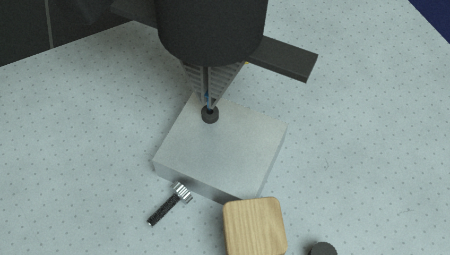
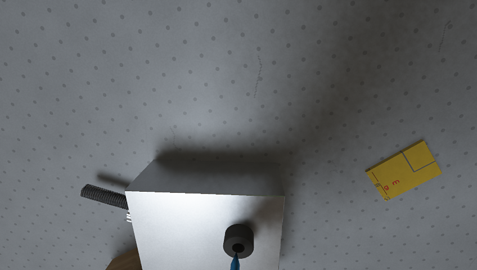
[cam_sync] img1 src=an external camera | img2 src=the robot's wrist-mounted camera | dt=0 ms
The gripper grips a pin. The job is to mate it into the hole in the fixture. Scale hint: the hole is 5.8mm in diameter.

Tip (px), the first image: [209, 110]
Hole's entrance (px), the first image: [209, 111]
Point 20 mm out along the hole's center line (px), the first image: [209, 97]
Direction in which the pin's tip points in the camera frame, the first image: [0.01, 0.49, 0.87]
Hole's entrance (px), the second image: [238, 248]
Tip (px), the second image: [236, 253]
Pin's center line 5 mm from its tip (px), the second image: [235, 263]
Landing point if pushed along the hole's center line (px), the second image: [236, 248]
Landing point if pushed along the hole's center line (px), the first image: [210, 112]
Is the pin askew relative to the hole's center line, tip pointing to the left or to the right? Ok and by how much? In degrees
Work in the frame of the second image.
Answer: 0.0 deg
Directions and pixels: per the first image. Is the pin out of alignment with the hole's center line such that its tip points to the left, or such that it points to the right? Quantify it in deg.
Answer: Can't tell exactly from this view: probably between 22.0 deg left and 11.0 deg right. I'd look again from closer, or from another side.
